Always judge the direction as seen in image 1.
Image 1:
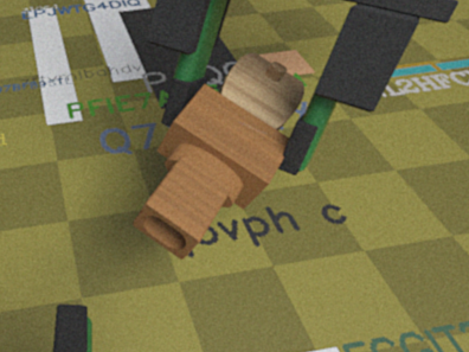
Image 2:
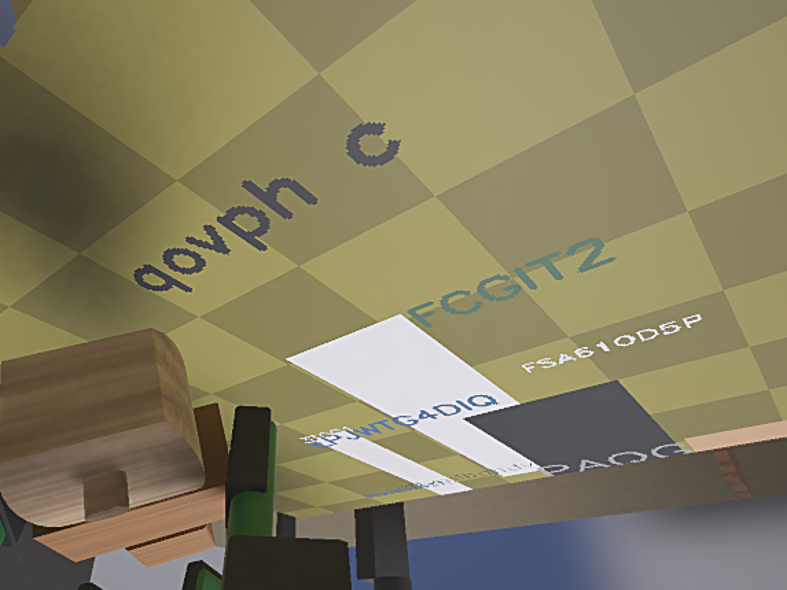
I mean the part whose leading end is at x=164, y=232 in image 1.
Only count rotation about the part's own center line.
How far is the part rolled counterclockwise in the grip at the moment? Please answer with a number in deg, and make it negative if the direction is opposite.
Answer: -18
